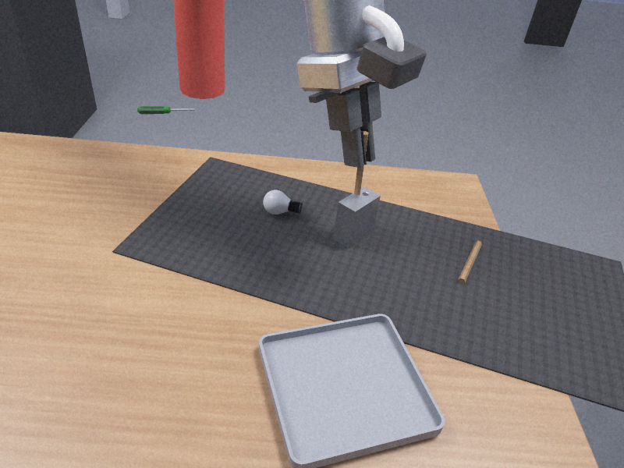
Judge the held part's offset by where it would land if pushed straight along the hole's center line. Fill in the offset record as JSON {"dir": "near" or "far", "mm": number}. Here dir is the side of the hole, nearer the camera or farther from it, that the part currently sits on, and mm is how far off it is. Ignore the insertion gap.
{"dir": "near", "mm": 7.0}
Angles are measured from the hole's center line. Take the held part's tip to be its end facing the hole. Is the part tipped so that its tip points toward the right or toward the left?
Its tip points toward the right.
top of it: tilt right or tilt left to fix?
right
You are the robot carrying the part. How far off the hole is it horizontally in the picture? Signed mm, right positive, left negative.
-8.9 mm
